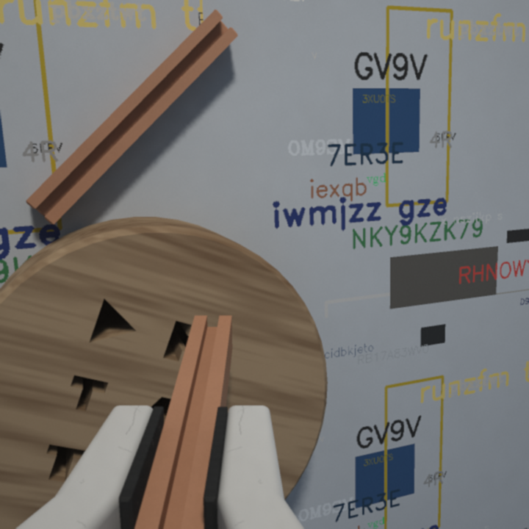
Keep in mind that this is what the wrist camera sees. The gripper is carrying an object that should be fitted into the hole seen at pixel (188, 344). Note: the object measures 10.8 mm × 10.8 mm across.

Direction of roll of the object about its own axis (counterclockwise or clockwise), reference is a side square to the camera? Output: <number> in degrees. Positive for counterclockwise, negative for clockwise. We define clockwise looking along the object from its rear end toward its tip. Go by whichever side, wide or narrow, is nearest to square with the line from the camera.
11

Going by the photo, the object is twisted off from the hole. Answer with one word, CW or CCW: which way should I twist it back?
CW

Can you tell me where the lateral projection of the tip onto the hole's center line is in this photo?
[194, 354]

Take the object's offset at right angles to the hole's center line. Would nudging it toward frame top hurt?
Yes

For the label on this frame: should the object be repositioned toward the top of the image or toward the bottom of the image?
Bottom

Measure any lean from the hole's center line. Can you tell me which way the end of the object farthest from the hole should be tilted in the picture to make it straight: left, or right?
Right

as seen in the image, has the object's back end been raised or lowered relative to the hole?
it's been lowered.

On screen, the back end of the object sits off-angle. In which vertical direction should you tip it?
Up

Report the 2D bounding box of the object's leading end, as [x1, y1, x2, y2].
[197, 316, 230, 346]

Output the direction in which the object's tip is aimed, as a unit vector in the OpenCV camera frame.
[0.00, -0.32, 0.95]

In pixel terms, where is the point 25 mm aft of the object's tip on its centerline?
[205, 376]

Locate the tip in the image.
[213, 331]

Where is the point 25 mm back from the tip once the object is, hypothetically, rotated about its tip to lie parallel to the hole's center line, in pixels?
[236, 359]

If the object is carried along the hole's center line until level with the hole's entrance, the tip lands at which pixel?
[206, 322]

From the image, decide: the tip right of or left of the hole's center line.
right

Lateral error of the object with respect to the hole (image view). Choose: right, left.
Right
